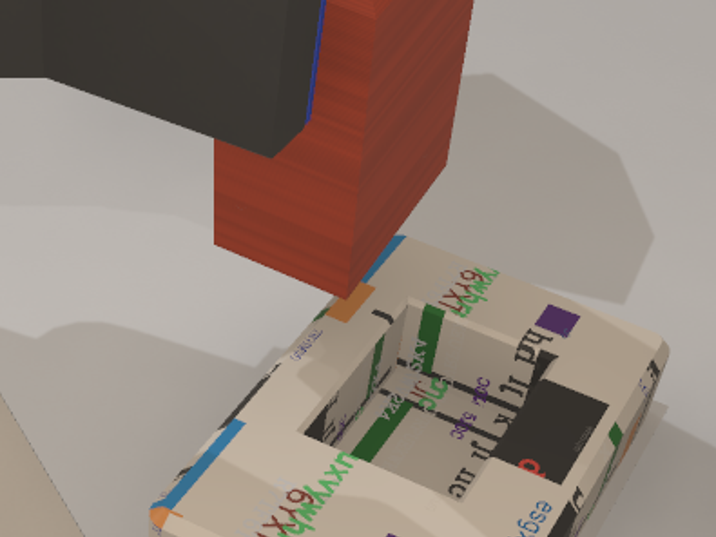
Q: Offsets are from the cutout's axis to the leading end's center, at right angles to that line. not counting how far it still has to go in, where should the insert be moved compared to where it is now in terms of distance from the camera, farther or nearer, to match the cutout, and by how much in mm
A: nearer, 22.6 mm
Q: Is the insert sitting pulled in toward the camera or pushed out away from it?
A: Pushed out away from the camera, 22.6 mm.
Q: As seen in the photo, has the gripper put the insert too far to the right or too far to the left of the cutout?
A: It has put it too far to the left.
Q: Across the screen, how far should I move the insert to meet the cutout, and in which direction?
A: 20.3 mm to the right
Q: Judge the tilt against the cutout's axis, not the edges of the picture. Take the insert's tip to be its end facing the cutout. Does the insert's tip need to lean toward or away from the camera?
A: It needs to lean toward the camera.
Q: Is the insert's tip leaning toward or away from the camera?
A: It's leaning away from the camera.
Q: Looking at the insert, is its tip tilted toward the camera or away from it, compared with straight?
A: away
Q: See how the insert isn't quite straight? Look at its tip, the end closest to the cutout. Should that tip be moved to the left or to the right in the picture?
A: Left
